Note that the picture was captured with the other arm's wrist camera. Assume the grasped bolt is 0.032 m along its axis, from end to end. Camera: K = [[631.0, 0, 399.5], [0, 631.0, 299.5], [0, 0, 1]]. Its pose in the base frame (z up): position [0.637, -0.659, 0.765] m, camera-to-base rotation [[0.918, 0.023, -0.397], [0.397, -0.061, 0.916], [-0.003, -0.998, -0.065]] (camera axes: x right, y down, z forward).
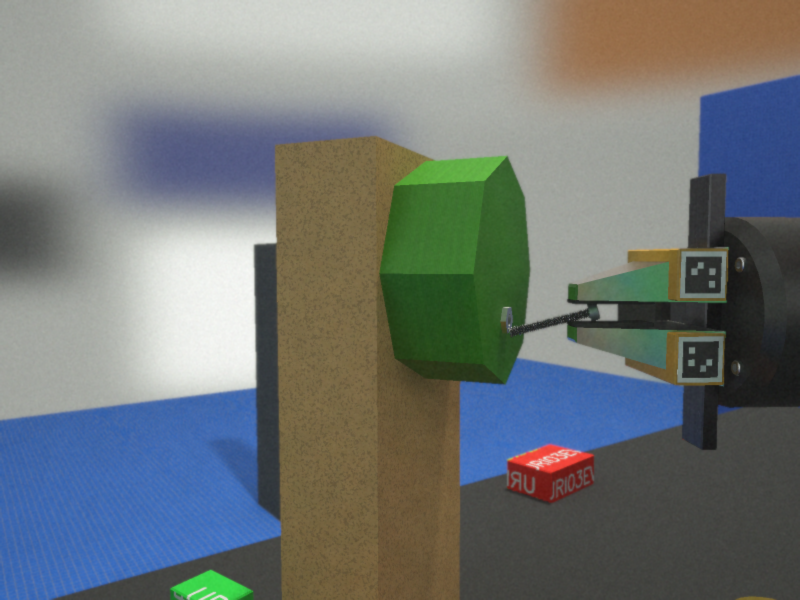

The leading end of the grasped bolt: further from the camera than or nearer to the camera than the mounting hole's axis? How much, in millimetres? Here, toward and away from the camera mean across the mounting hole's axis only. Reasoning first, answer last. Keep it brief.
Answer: Tip at (509, 332), mounting hole at (509, 320)
Gap along the axis ≈ 1.7 mm
Pushed straight in, it lands at (504, 332)
Its miss has a component of 4.1 px nearer to the camera
Scale that way ≈ 0.65 px/mm
Offset = 4.1 / 0.65 = 6.3 mm
Answer: 6.3 mm nearer

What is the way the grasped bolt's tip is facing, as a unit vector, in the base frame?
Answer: [-0.94, -0.19, -0.27]

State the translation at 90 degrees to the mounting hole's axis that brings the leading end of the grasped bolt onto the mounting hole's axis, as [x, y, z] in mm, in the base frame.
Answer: [0.0, 6.8, 3.9]

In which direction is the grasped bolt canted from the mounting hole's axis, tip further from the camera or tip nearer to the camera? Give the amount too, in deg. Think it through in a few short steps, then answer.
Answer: If it were straight, the grasped bolt would be seen about 77° from end-on
It's seen about 86° from end-on
Its tail end leans 86 - 77 = 9° further from the camera, so its tip points nearer to the camera
Answer: 9° nearer

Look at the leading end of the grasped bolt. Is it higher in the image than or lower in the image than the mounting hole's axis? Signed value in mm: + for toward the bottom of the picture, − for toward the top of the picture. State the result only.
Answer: 4.6

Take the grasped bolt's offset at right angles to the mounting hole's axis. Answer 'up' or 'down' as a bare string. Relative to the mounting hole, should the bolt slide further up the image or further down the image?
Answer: up

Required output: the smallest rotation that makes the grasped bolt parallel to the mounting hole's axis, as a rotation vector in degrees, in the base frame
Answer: [0, 16, -11]

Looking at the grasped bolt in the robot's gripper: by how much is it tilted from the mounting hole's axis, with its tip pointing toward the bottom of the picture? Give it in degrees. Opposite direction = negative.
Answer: 17

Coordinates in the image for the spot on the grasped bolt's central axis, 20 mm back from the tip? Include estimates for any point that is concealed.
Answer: (564, 319)

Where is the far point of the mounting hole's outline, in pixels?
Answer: (510, 320)

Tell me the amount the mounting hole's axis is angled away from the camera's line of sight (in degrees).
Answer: 77

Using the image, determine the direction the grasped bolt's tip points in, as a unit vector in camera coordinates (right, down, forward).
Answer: [-0.94, 0.26, 0.21]

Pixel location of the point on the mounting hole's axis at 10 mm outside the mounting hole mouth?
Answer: (536, 321)

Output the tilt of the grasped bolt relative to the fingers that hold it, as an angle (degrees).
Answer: 22

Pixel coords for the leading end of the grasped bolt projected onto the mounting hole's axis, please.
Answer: (513, 320)
